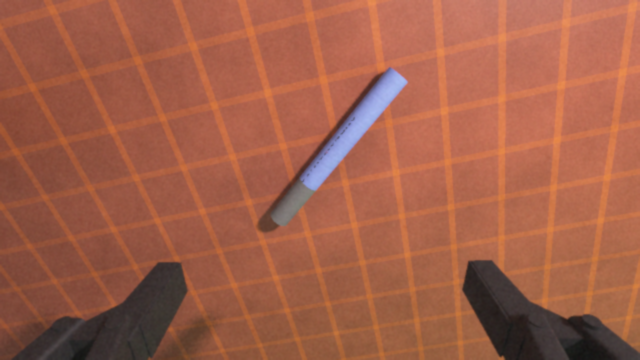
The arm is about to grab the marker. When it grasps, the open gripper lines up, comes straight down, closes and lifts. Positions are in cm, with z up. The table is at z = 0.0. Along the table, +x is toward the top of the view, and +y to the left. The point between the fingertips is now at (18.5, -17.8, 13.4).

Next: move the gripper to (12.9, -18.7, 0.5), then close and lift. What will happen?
A finger catches its edge, and pushes it aside.

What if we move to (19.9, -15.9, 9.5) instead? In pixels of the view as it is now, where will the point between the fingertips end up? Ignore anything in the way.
(282, 197)

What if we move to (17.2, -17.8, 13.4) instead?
(324, 302)

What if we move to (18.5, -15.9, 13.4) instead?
(272, 275)

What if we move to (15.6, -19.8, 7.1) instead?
(356, 243)

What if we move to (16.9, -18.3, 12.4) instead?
(333, 290)

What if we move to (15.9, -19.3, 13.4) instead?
(360, 326)

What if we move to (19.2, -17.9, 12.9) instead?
(325, 254)

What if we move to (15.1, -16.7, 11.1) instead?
(300, 299)
